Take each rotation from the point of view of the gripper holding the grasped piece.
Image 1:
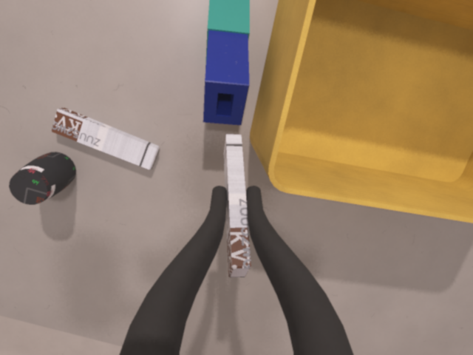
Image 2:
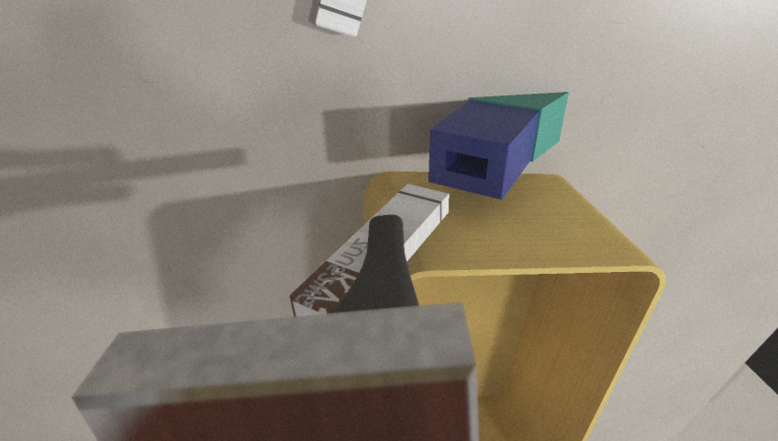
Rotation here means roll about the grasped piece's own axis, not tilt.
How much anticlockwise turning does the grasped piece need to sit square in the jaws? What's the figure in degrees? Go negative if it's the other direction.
6
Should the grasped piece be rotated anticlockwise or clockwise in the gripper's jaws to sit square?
Anticlockwise
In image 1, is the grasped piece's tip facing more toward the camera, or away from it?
Away
